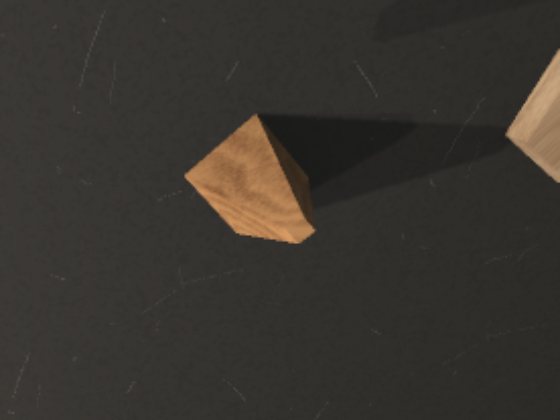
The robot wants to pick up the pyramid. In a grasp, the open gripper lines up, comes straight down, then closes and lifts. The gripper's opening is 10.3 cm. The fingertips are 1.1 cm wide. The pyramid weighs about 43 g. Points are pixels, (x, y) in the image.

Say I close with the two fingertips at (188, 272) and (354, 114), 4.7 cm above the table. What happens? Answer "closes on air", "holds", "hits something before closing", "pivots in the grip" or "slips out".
holds
